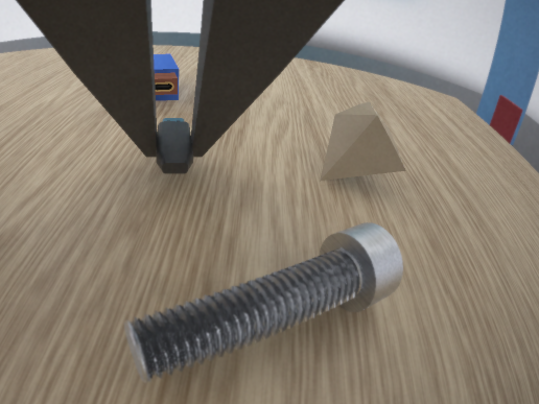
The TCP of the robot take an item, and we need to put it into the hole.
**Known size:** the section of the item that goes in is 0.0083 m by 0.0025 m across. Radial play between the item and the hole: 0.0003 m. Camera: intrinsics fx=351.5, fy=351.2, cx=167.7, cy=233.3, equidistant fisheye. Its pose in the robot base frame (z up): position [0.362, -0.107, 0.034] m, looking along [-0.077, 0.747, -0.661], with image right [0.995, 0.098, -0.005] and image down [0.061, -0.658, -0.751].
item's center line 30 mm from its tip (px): (174, 158)
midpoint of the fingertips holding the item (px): (174, 149)
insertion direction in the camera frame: [-0.11, -0.66, 0.75]

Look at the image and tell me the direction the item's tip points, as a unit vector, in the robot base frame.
[-0.10, 1.00, 0.00]

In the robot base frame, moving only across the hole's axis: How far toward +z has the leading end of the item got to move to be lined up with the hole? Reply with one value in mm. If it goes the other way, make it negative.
0.9

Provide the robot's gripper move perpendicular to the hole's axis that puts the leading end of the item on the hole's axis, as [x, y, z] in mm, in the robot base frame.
[-0.1, 0.0, 0.9]
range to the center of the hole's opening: 17.4 cm
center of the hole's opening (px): (163, 86)
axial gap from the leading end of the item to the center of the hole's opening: 41.2 mm
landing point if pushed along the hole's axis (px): (163, 88)
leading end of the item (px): (173, 120)

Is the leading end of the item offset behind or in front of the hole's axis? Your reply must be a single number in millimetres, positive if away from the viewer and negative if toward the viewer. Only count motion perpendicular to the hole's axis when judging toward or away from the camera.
0.9

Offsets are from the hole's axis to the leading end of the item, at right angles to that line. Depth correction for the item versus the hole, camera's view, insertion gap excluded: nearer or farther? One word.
nearer

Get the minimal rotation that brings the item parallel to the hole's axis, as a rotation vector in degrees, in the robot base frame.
[0, 0, 6]

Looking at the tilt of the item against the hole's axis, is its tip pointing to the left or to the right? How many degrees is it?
right, 6°

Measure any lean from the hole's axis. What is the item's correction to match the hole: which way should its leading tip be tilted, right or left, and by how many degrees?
Left, 6 degrees
